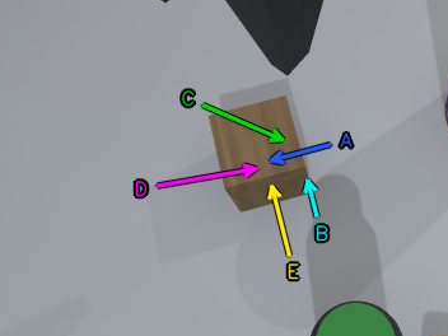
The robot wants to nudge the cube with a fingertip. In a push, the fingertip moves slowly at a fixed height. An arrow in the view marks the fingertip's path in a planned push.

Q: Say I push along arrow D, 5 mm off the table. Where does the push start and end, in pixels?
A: From [157, 185] to [255, 168]

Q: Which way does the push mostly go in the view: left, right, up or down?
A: right

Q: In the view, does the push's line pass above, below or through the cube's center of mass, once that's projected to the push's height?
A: Through it

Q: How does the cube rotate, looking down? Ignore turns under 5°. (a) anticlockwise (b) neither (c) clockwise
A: b
